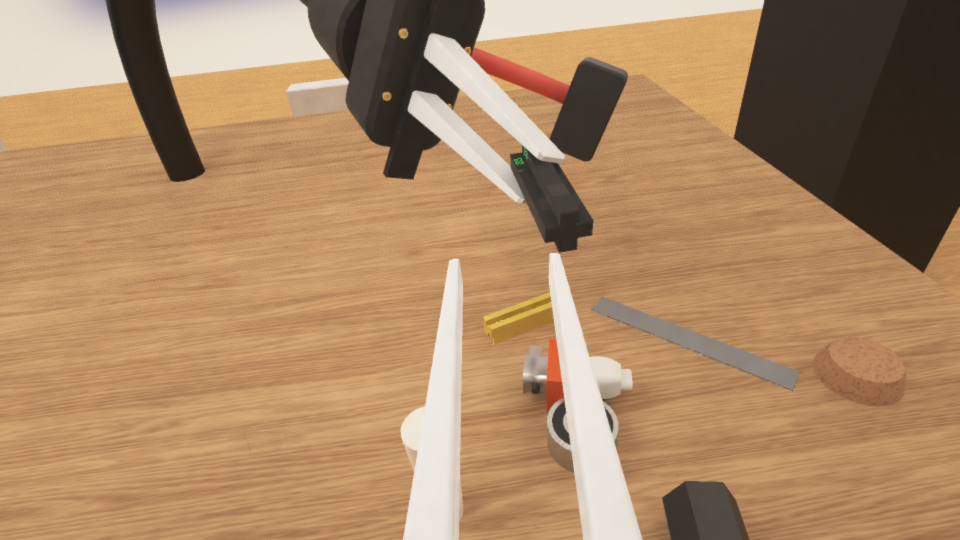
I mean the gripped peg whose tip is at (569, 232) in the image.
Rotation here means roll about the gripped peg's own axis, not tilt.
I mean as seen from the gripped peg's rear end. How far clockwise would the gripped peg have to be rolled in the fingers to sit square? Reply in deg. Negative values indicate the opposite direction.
-25
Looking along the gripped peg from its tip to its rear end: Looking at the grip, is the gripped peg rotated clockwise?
no
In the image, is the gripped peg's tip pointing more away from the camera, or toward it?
toward
